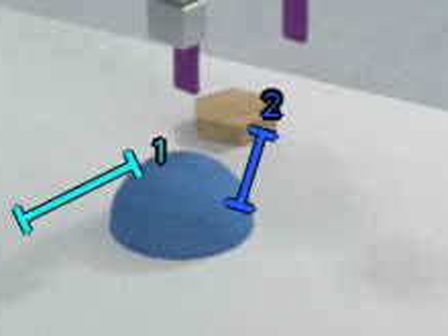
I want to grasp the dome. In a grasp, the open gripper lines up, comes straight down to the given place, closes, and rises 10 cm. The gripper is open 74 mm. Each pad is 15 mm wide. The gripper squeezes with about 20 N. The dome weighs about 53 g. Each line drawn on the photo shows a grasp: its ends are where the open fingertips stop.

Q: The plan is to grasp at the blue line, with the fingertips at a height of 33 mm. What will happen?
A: The fingers miss it, and close on air.
